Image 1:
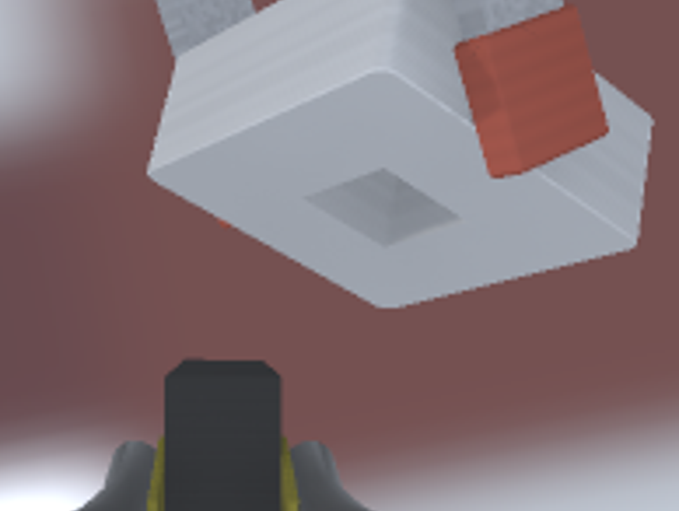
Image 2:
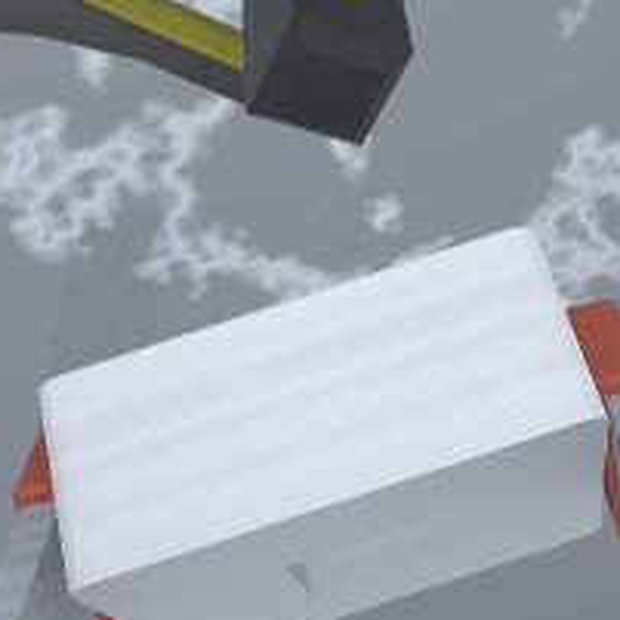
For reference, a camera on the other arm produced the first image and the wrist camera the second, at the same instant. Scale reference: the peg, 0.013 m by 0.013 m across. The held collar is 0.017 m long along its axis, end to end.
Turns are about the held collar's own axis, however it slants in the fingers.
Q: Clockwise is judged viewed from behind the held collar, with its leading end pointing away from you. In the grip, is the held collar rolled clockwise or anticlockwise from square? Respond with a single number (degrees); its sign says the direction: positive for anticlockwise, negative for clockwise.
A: 0
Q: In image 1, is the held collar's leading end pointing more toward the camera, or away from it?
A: Toward
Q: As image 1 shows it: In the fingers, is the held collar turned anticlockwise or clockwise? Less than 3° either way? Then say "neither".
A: neither
